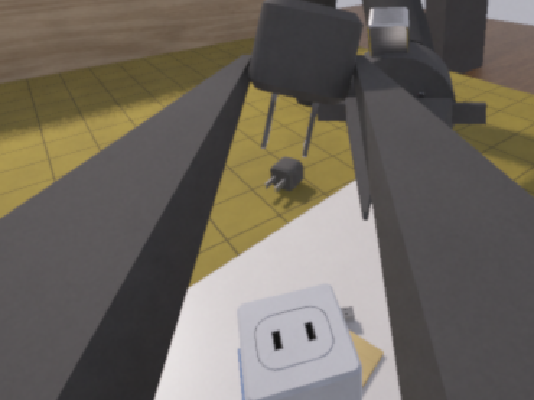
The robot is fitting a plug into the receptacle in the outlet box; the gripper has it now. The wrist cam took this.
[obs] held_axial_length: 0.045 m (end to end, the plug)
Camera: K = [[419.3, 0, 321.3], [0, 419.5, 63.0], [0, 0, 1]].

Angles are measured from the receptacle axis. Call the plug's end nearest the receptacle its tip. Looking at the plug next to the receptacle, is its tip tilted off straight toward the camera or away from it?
Its tip is tilted off toward the camera.

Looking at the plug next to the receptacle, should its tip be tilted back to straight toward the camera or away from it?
Its tip should be tilted back away from the camera.

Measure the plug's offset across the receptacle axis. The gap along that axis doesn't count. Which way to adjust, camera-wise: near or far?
Far.

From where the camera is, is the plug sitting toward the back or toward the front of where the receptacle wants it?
front

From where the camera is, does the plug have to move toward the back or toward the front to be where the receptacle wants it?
back

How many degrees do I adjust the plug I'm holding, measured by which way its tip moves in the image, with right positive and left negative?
15°

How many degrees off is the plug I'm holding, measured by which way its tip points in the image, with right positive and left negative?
-15°

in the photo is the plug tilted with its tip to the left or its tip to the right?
left
